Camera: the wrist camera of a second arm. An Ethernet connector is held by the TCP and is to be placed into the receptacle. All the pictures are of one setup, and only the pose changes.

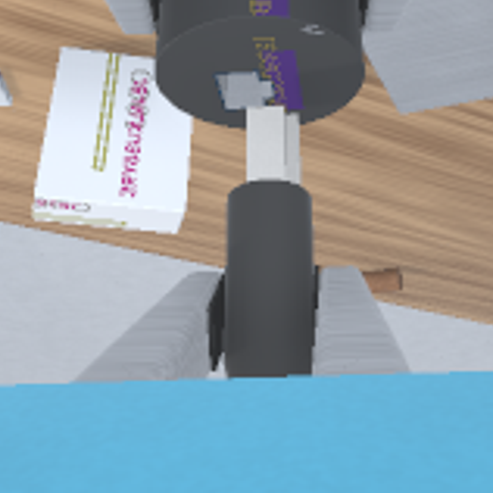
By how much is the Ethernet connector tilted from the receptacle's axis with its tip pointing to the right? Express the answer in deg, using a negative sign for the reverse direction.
0

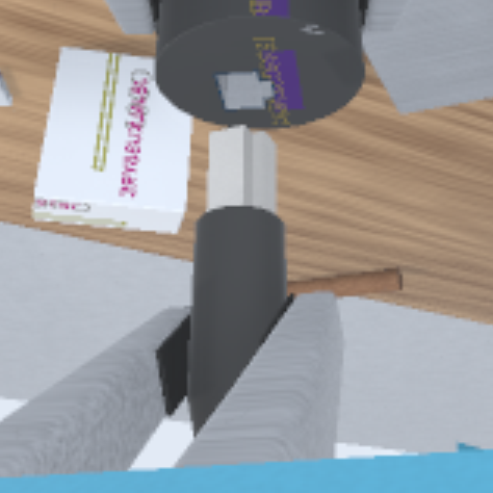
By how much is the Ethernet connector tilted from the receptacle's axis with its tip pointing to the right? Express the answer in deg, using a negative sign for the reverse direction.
0

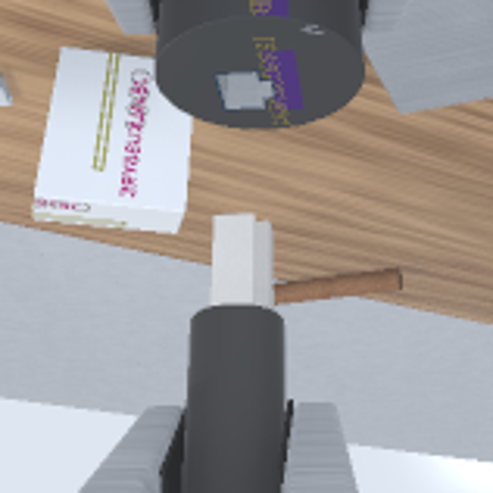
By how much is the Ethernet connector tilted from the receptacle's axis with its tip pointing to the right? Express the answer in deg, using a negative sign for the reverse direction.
0

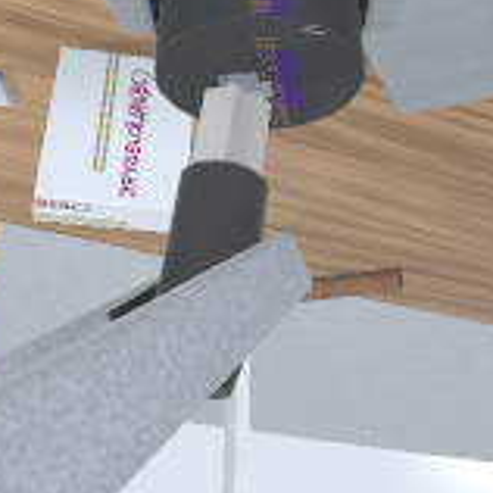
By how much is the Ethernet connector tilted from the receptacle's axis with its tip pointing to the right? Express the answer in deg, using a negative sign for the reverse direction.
7

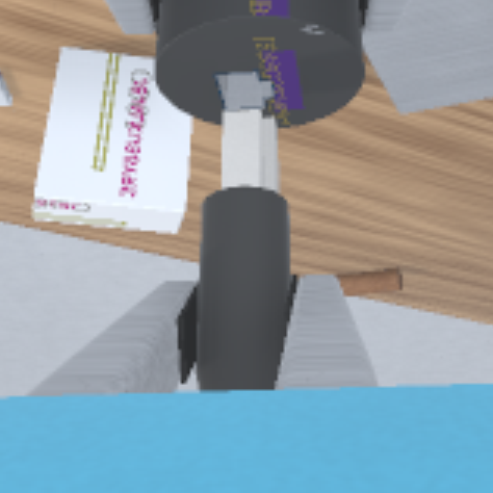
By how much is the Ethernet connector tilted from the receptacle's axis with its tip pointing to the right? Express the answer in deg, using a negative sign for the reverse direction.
0
